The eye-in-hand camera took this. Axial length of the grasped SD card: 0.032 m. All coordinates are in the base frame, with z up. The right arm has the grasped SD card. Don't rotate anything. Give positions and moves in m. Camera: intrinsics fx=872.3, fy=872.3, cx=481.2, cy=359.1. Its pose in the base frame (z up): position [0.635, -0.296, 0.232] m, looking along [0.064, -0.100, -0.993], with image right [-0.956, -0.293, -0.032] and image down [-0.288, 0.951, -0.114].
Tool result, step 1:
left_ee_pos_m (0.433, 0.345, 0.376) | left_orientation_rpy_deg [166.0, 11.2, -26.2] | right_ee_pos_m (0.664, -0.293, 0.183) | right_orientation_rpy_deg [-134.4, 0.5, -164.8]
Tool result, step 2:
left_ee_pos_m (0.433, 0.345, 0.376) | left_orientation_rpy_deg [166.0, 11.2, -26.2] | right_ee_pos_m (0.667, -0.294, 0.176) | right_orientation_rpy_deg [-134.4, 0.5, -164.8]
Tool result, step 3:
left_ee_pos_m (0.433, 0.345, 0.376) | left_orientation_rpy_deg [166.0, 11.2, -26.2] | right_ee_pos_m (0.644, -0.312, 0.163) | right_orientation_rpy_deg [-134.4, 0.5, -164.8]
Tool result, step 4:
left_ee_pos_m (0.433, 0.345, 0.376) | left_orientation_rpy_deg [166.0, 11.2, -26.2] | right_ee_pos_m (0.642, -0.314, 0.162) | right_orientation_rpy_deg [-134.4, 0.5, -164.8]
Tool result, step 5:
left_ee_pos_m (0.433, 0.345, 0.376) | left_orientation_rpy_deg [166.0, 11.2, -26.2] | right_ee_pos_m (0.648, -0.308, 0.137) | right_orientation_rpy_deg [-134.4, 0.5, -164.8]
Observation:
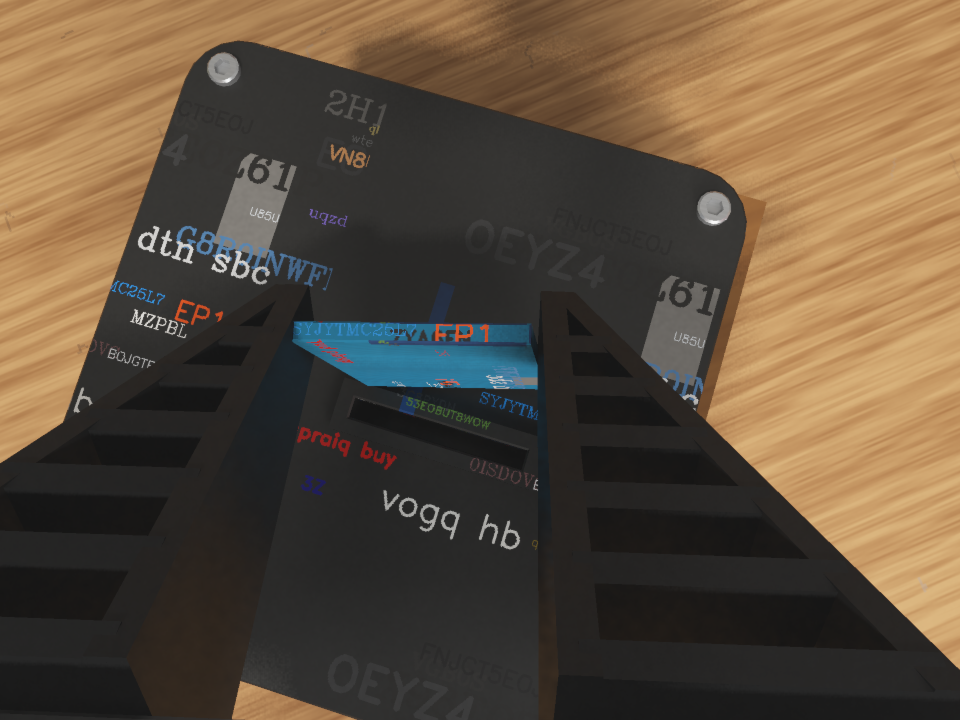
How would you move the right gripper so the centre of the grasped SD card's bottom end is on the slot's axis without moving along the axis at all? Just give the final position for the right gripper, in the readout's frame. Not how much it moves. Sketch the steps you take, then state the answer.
Now at (0.648, -0.308, 0.137)
Move by (0.000, 0.008, 0.000)
x: 0.648 + 0.000 = 0.648
y: -0.308 + 0.008 = -0.300
z: 0.137 + 0.000 = 0.137
Answer: (0.648, -0.300, 0.137)

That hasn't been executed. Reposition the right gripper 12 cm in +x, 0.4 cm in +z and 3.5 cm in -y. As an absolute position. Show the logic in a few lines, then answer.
Now at (0.648, -0.308, 0.137)
Move by (0.120, -0.035, 0.004)
x: 0.648 + 0.120 = 0.768
y: -0.308 - 0.035 = -0.343
z: 0.137 + 0.004 = 0.141
Answer: (0.768, -0.343, 0.141)

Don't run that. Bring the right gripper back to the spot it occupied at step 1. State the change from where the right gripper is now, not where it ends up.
(0.016, 0.015, 0.046)

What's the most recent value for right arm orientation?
[-134.4, 0.5, -164.8]
